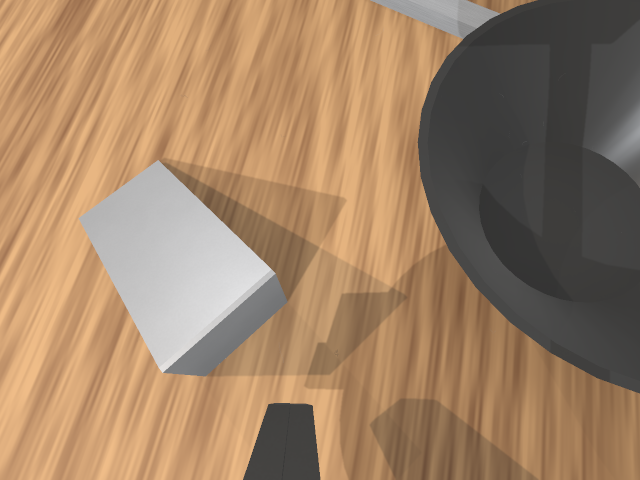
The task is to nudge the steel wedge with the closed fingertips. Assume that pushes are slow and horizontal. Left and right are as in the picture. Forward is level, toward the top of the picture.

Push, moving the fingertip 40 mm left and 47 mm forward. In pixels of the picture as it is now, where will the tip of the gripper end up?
(182, 272)

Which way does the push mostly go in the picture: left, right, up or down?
up

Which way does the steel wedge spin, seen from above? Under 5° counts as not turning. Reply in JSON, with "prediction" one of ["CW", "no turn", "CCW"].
{"prediction": "no turn"}

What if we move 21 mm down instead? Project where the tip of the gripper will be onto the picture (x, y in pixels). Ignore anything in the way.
(295, 411)
